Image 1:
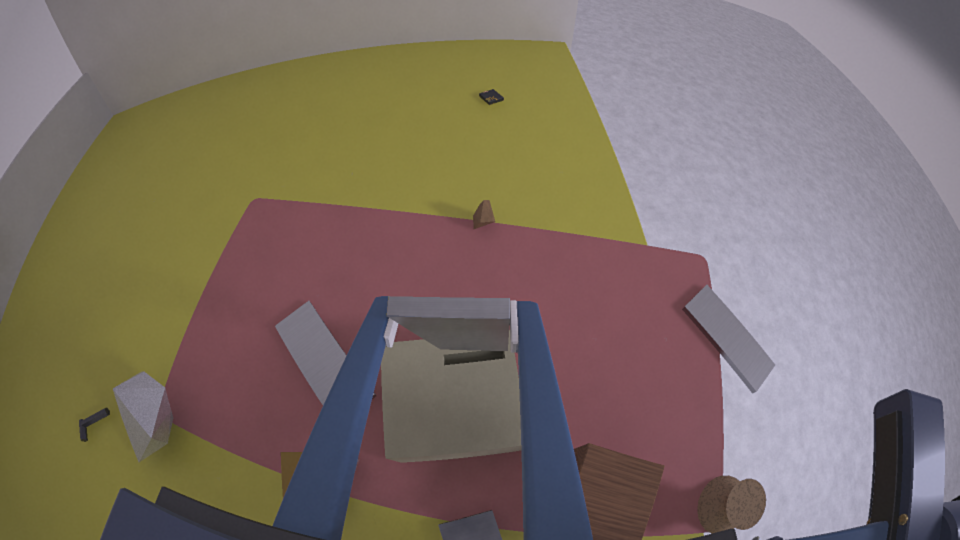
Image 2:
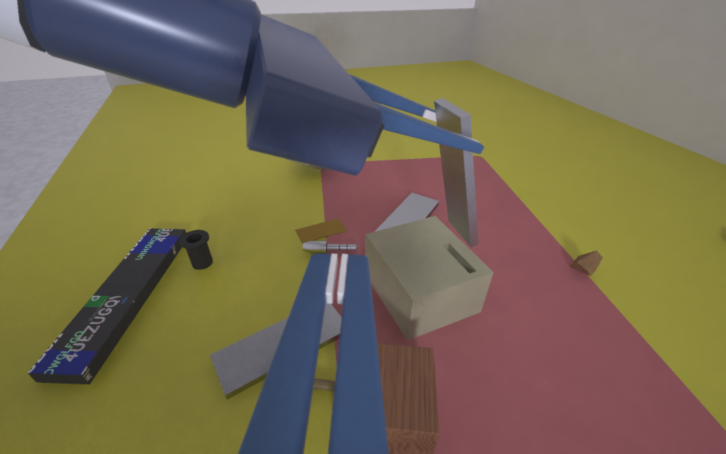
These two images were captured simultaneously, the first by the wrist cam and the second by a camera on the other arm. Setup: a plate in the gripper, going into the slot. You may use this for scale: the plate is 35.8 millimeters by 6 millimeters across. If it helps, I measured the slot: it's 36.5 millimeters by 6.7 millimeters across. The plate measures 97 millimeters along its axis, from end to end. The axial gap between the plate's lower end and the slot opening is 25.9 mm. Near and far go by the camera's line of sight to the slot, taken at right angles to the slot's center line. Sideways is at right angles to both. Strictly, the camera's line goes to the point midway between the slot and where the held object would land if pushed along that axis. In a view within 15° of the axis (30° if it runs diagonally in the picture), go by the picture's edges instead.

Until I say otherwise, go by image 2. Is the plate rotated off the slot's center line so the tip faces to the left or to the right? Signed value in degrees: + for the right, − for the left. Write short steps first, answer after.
Tip at (462, 232)
50 mm back along its center line: (457, 175)
If it were straight, that would be at (476, 173)
The difference has a component of 17.7 px to the left
At about 1.55 px/mm, that's 17.7 / 1.55 = 11.4 mm
Its back end leans asin(11.4 / 50) = 13° that way, so its tip points to the right
Final answer: 13
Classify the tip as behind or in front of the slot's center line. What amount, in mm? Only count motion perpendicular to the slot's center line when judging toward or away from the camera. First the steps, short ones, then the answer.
Image 2: tip at (462, 232), slot at (458, 257)
Image 1: tip at (474, 344), slot at (474, 356)
Let g be the gap along the axis, d the offset away from image 2's camera, and s the offset to the right in image 2
s ≈ -1.3 mm
In image 2 it looks 19.0 mm out along the axis: 0.77 g + 0.64 d = 19.0
In image 1 it looks 0.2 mm across the axis (right is positive): -0.77 d + 0.64 s = 0.2
Solving: g = 25.8 mm, d = -1.3 mm
Final answer: In front, 1.3 mm
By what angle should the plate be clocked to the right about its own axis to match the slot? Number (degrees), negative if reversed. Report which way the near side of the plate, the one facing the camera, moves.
9
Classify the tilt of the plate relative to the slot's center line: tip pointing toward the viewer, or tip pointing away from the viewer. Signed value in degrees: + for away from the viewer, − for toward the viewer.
5
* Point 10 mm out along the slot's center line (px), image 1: (473, 351)
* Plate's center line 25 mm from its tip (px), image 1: (469, 339)
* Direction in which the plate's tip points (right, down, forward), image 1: [0.06, 0.30, 0.95]
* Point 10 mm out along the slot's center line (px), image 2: (460, 247)
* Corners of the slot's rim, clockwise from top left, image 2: (442, 245), (449, 243), (476, 271), (469, 273)
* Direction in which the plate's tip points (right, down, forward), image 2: [0.24, 0.77, 0.59]
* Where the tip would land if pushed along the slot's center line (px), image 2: (456, 258)
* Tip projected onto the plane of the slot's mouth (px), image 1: (474, 359)
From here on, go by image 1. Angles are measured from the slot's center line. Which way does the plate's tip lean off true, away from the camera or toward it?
Away
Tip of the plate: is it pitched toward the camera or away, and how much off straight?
Away, 14°
